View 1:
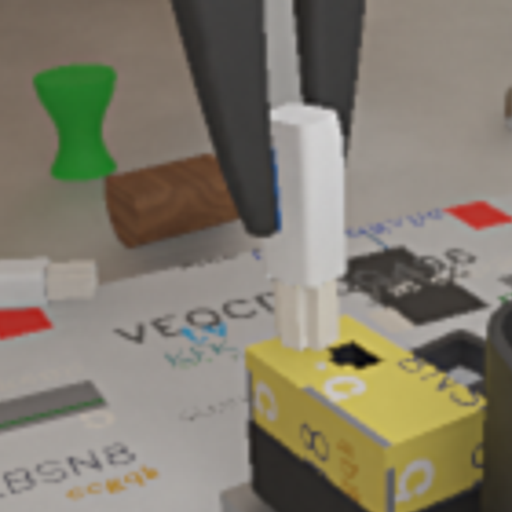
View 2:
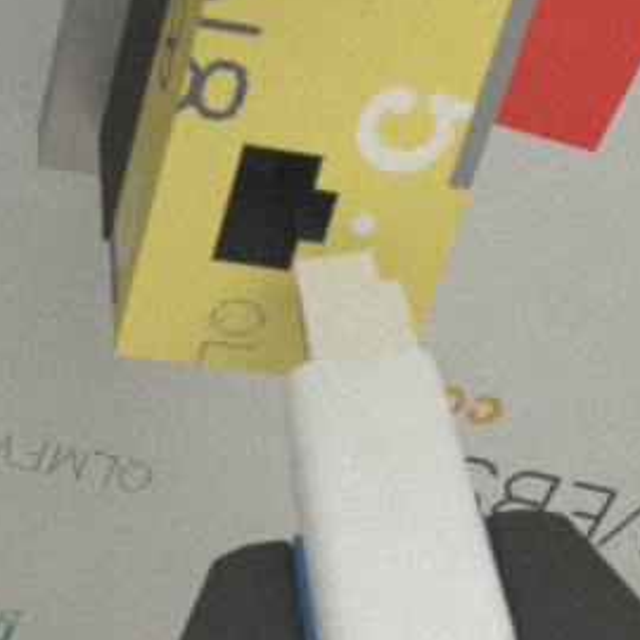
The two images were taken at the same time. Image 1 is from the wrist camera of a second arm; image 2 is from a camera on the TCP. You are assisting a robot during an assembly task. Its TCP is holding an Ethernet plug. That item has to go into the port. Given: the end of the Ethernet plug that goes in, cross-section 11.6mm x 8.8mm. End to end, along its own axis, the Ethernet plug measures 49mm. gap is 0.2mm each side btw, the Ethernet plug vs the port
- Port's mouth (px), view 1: (355, 355)
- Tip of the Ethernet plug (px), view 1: (306, 338)
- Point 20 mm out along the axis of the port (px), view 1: (353, 268)
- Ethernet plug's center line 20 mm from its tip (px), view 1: (303, 251)
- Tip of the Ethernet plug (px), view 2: (337, 308)
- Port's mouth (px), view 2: (266, 208)
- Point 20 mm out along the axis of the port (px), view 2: (293, 355)
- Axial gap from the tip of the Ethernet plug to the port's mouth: 3.6 mm
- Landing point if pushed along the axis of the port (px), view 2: (332, 284)
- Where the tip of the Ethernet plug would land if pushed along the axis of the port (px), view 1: (307, 353)

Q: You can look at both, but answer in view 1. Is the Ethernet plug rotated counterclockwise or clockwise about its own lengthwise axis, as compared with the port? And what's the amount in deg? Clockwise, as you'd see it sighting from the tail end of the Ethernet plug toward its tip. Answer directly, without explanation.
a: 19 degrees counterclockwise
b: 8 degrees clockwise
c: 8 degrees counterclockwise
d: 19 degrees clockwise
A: a

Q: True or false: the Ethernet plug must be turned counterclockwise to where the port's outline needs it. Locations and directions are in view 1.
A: False

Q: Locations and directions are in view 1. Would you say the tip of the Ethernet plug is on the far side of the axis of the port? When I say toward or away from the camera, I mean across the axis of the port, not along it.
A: Yes

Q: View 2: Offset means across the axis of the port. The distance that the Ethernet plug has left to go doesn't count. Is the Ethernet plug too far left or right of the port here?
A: right

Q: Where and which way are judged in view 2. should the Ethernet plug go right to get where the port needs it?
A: no
